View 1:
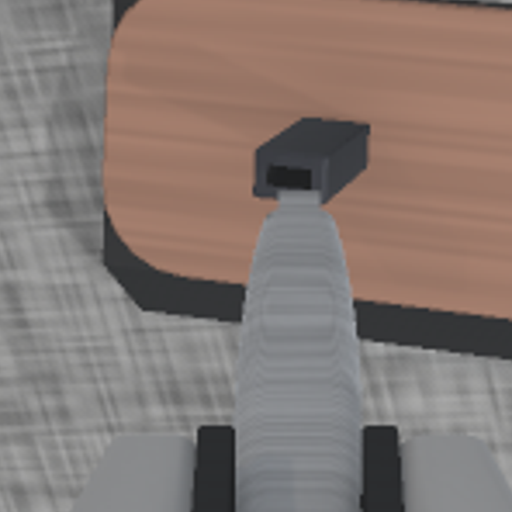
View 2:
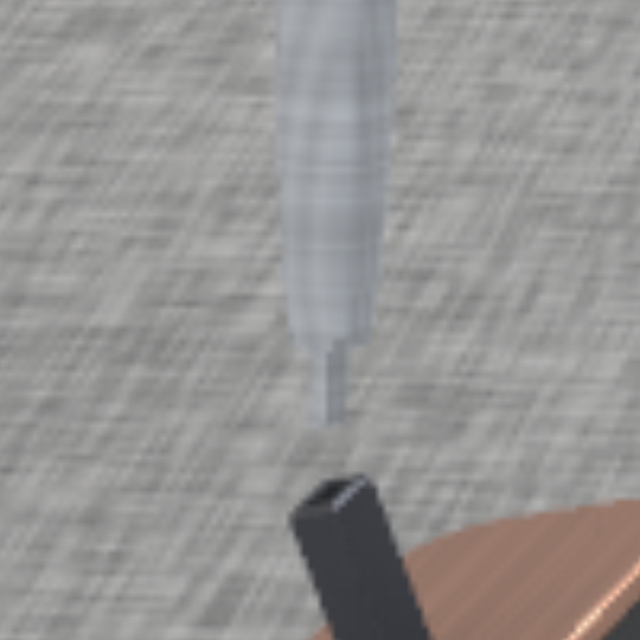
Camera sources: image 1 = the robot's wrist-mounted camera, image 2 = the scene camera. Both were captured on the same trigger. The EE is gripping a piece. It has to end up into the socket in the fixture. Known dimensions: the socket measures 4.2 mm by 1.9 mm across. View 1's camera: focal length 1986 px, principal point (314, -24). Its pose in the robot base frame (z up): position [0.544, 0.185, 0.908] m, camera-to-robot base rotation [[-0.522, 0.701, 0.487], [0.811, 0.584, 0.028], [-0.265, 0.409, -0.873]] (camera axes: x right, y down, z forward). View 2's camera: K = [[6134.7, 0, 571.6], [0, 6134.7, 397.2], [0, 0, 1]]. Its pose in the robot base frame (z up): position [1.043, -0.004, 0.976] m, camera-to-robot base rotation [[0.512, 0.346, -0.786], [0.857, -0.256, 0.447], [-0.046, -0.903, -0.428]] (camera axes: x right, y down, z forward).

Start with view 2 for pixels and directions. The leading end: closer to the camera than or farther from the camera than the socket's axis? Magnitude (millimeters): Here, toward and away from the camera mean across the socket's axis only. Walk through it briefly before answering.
View 2: leading end at (327, 424), socket at (328, 492)
View 1: leading end at (299, 199), socket at (289, 177)
Let g be the gap along the axis, d the offset away from view 2's camera, and s the offset to the right in view 2
s ≈ 1.9 mm
In view 2 it looks 5.2 mm out along the axis: 0.96 g + 0.29 d = 5.2
In view 1 it looks 0.4 mm out along the axis: 0.34 g - 0.93 d + 0.12 s = 0.4
Solving: g = 4.9 mm, d = 1.6 mm
Answer: Farther, 1.6 mm

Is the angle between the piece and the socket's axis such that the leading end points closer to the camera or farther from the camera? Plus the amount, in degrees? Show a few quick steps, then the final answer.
If it were straight, the piece would be seen about 74° from end-on
It's seen about 80° from end-on
Its back end leans 80 - 74 = 6° farther from the camera, so its leading end points closer to the camera
Answer: Closer, 6 deg

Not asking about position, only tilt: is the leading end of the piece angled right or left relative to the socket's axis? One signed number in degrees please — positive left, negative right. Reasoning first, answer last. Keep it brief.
Leading end at (327, 424)
30 mm back along its center line: (336, 55)
If it were straight, that would be at (201, 84)
The difference has a component of 136.6 px right
At about 12.56 px/mm, that's 136.6 / 12.56 = 10.9 mm
Its back end leans asin(10.9 / 30) = 21° that way, so its leading end points left
Answer: +21

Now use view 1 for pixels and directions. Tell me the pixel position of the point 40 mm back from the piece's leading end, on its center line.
(298, 473)

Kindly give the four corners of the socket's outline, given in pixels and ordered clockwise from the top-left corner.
(267, 164), (311, 169), (310, 190), (266, 185)

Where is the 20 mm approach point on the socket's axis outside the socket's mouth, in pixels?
(222, 228)

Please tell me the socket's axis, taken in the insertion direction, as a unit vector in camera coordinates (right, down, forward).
[0.26, -0.11, 0.96]

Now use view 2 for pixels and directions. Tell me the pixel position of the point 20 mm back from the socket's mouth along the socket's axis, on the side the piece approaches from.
(244, 267)

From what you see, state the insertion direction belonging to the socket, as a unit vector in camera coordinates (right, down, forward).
[0.32, 0.90, 0.29]

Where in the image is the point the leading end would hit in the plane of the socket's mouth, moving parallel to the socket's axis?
(348, 479)

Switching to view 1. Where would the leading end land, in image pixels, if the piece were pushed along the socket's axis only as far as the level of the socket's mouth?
(313, 187)
